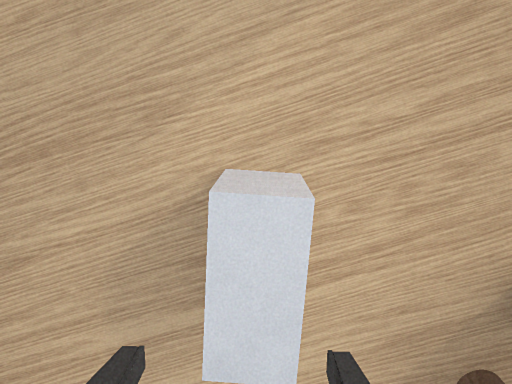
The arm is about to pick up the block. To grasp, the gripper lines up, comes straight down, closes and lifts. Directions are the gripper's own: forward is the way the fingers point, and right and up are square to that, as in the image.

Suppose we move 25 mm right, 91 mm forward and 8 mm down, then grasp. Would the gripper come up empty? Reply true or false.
true
